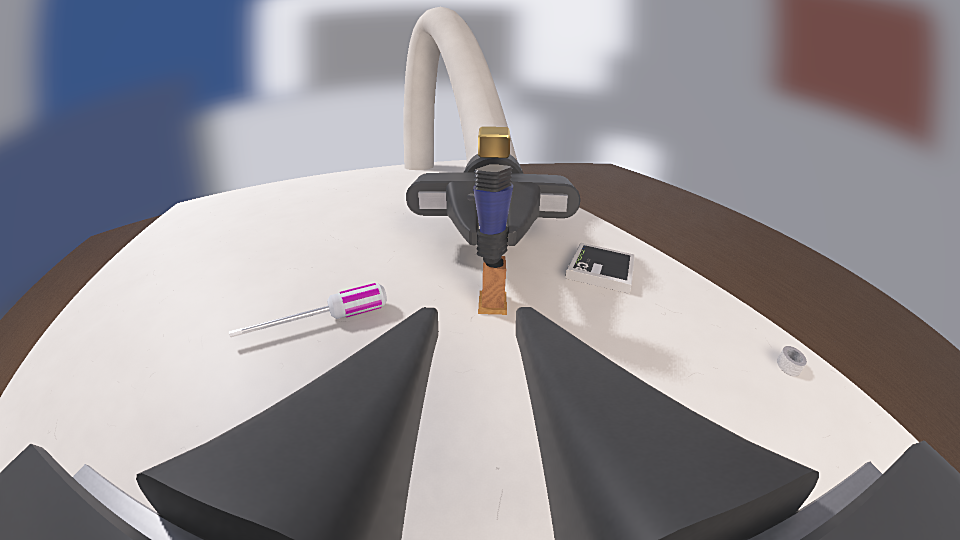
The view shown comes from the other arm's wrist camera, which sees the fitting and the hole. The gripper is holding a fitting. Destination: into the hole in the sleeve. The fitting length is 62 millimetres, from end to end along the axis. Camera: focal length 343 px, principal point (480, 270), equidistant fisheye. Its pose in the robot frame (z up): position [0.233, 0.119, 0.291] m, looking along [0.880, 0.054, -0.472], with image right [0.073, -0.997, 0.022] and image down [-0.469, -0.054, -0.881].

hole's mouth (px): (494, 262)
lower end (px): (492, 259)
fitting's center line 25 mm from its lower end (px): (492, 224)
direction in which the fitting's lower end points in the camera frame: [0.00, 0.88, 0.47]
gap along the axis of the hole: 0.0013 m
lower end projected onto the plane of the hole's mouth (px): (492, 261)
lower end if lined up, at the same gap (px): (494, 260)
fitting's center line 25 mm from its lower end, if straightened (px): (493, 224)
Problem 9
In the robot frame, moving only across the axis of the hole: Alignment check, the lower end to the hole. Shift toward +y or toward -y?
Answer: -y
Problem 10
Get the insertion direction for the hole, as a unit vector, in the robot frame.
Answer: [0.00, 0.00, -1.00]
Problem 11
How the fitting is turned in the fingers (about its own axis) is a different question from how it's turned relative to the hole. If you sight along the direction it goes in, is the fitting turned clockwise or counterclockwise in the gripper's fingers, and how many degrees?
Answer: Clockwise, 27 degrees
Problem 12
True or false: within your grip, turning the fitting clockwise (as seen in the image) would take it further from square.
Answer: True
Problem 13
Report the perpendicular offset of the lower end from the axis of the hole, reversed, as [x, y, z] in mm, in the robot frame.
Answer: [-1.0, -1.7, 0.0]
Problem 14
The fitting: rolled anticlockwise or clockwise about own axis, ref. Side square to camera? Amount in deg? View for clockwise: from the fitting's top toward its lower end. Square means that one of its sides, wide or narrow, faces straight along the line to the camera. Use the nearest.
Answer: 27 deg clockwise
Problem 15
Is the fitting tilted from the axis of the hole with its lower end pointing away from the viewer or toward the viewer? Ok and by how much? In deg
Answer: 0 deg
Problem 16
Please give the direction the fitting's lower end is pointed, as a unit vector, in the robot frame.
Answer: [0.00, -0.02, -1.00]
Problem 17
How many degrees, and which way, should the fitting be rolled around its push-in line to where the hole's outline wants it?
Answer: 27° counterclockwise.
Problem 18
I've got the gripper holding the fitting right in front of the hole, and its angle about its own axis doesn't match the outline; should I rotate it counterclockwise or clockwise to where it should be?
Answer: Rotate it 27° counterclockwise.
